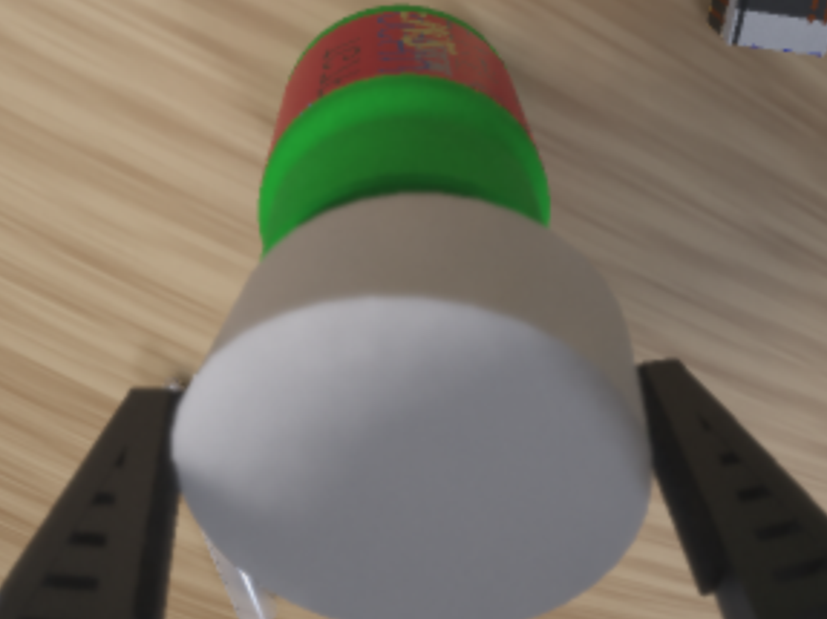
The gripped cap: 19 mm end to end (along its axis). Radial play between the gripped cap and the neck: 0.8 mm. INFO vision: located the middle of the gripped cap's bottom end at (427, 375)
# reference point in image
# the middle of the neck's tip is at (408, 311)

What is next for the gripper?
Swing the gripped cap's back end 7 degrees right and 5 degrees to the far side, pivoting on its leading end. Shift the gripped cap 1.7 mm left and 1.5 mm to the far side. Then guide it straight on.
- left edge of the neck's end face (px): (261, 318)
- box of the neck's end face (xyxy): [260, 182, 555, 417]
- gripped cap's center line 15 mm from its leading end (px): (411, 471)
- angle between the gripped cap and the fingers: 14 degrees
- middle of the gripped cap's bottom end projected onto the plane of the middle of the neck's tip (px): (422, 300)
